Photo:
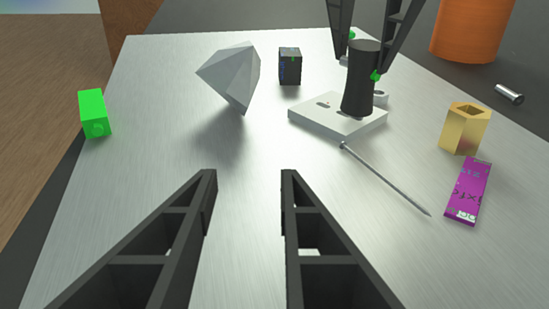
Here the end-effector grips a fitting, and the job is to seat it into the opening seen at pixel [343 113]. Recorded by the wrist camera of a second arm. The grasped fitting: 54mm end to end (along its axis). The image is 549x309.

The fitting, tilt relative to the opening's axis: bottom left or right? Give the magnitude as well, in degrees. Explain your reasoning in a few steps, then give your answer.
Bottom at (354, 117)
50 mm back along its center line: (365, 51)
If it were straight, that would be at (365, 49)
The difference has a component of 0.5 px left
At about 1.55 px/mm, that's 0.5 / 1.55 = 0.3 mm
Its back end leans asin(0.3 / 50) = 0° that way
Answer: 0°

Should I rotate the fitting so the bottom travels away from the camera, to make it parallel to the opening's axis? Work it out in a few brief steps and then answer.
If it were straight, the fitting would be seen about 64° from end-on
It's seen about 60° from end-on
Its back end leans 64 - 60 = 4° towards the camera, so its bottom points away from the camera
Answer: No

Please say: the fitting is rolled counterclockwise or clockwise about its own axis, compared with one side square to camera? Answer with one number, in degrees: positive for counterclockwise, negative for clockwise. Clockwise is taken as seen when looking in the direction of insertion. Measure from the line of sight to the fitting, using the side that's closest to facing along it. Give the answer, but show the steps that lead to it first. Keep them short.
Across its bottom, its midline runs from (348, 114) to (361, 120)
Square to the camera, that would run from (346, 116) to (363, 118)
So it's rolled about 30° clockwise
Answer: -30

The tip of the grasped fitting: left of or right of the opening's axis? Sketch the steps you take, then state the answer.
Bottom at (354, 117), opening at (343, 113)
Gap along the axis ≈ 1.8 mm
Pushed straight in, it lands at (354, 119)
Its miss has a component of 11.6 px right
Scale that way ≈ 1.35 px/mm
Offset = 11.6 / 1.35 = 8.6 mm
Answer: Right

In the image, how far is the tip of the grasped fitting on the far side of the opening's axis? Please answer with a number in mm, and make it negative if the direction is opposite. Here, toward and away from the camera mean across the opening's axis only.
-6.8

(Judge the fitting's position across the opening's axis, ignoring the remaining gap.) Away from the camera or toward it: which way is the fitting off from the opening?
toward

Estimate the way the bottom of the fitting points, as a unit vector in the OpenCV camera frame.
[0.00, 0.81, 0.59]
